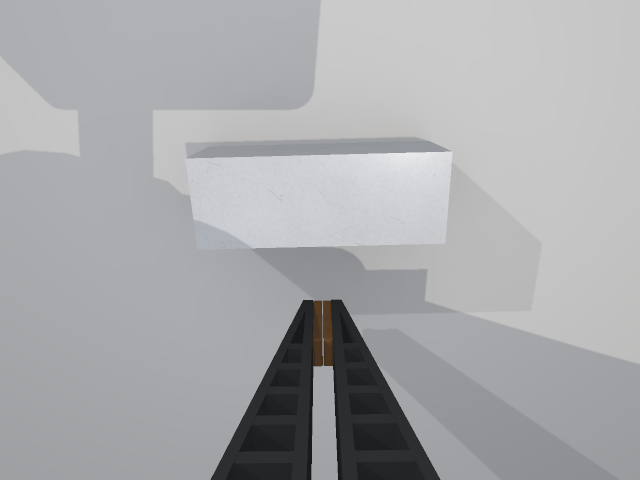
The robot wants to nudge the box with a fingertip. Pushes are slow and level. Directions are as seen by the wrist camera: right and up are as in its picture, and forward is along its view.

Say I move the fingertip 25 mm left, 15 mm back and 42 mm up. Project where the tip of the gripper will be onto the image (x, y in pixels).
(228, 161)

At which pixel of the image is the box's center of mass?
(319, 192)

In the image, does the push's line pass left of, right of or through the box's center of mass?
Left of it

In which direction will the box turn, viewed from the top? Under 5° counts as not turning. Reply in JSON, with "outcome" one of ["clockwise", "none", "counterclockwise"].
{"outcome": "clockwise"}

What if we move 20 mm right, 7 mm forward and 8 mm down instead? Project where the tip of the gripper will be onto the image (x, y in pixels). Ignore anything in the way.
(385, 334)

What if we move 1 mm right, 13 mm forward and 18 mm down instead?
(325, 358)

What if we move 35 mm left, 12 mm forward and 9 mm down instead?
(214, 334)
